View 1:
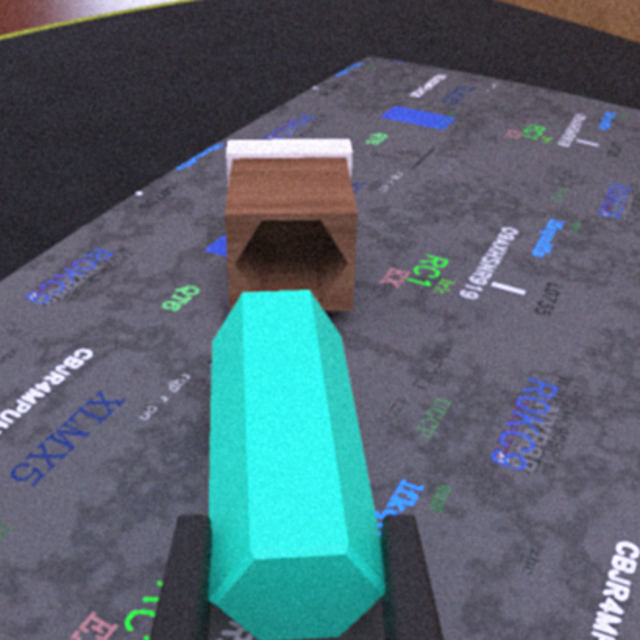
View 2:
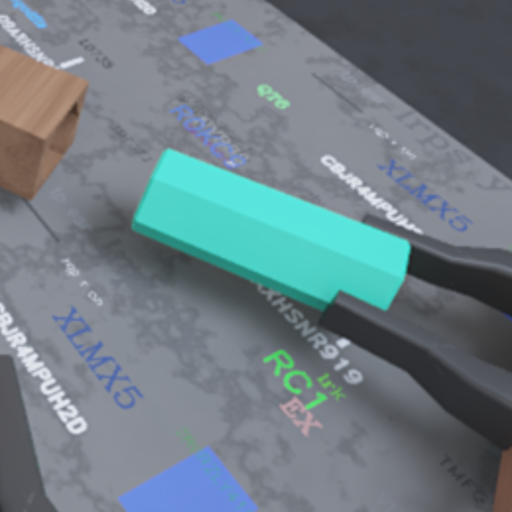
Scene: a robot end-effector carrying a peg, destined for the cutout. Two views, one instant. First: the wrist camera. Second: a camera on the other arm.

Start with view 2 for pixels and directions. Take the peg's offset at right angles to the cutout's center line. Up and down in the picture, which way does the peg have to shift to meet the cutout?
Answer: Up

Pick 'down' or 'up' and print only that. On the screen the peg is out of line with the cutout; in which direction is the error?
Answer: down

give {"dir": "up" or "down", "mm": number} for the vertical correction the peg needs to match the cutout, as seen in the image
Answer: {"dir": "up", "mm": 2.9}

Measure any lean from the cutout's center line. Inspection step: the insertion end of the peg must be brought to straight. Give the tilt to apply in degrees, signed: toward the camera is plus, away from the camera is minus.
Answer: -2°

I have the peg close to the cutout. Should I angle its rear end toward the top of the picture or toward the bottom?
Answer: Bottom

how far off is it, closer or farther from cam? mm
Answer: closer, 3.2 mm

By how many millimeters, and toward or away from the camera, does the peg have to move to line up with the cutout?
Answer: 3.2 mm away from the camera.

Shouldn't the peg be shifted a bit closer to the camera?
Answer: No
